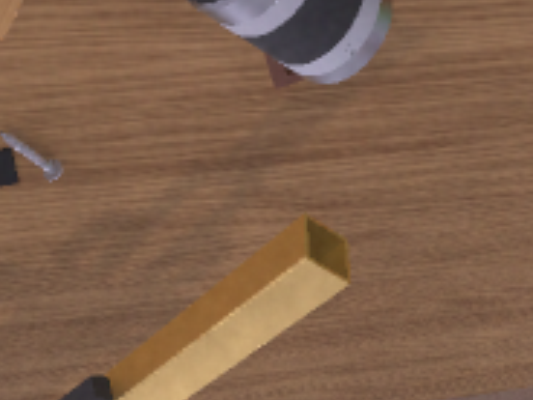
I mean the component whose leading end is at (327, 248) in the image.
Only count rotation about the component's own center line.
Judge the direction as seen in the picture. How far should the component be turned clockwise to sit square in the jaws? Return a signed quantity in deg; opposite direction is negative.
-19
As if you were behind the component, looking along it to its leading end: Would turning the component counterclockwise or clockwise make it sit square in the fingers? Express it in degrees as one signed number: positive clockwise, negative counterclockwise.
+19
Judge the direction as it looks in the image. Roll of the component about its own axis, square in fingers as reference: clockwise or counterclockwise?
Clockwise
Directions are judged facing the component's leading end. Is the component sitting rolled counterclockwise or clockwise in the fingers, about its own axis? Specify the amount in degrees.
19° clockwise
